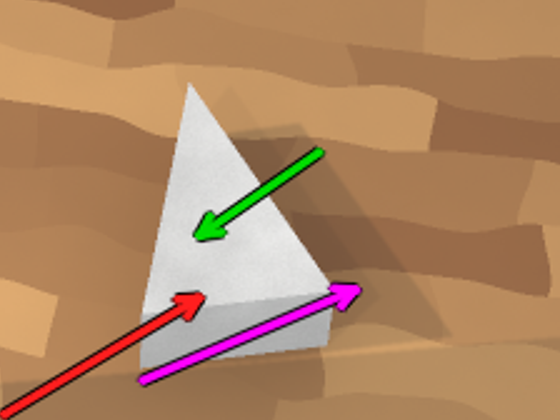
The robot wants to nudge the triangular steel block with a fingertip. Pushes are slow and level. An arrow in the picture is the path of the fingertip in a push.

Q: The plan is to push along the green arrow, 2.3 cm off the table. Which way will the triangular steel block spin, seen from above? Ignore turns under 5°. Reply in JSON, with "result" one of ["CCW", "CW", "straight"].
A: {"result": "CCW"}
